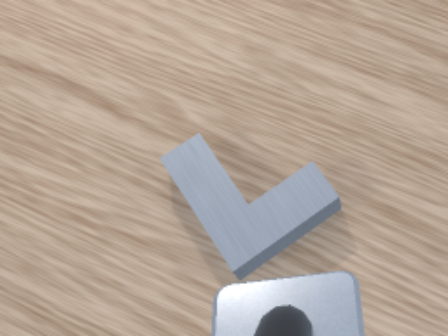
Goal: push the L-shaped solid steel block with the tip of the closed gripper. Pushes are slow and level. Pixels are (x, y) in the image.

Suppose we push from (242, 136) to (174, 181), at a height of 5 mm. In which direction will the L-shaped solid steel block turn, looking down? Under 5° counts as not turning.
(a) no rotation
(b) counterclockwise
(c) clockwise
b
